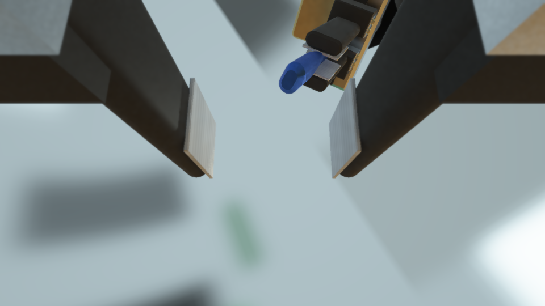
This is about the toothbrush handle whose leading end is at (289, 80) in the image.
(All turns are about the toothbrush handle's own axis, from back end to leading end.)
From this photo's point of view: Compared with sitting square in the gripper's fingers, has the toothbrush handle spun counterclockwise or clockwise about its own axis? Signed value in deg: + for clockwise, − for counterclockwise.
10
